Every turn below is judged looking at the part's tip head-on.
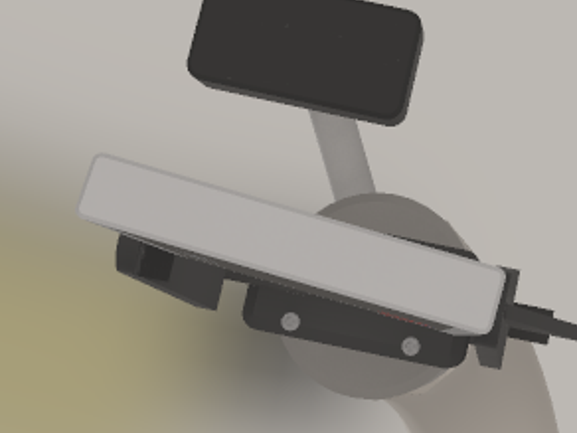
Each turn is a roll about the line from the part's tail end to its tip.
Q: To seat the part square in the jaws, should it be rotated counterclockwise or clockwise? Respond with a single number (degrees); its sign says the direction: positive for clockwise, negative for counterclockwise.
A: -4
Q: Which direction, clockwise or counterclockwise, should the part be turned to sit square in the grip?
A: Counterclockwise
